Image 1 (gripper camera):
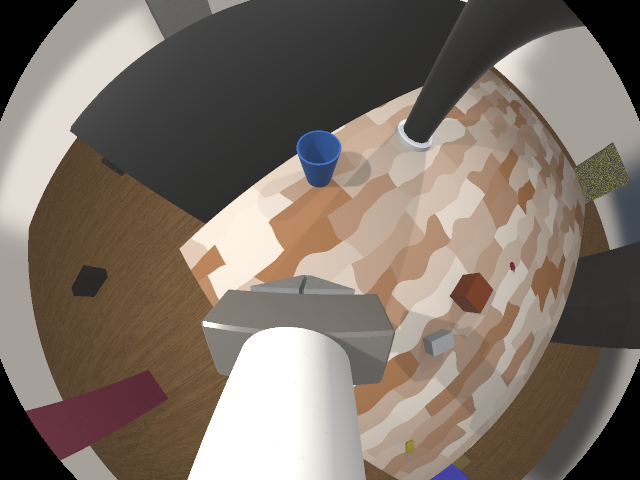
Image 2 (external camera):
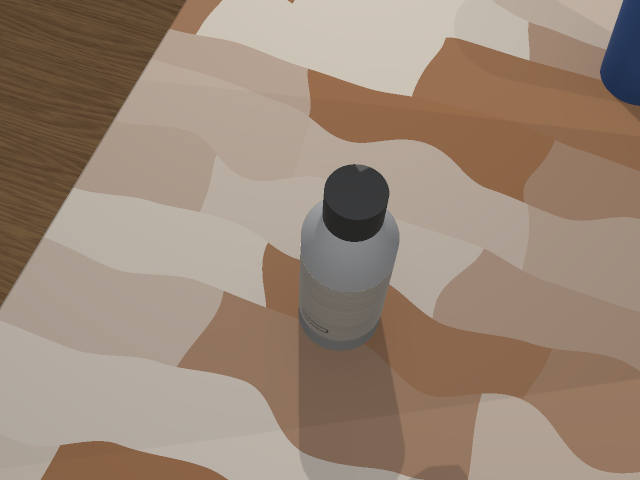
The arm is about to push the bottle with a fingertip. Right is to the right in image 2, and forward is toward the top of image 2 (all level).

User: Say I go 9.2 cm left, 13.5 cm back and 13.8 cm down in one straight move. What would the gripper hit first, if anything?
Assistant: Nothing
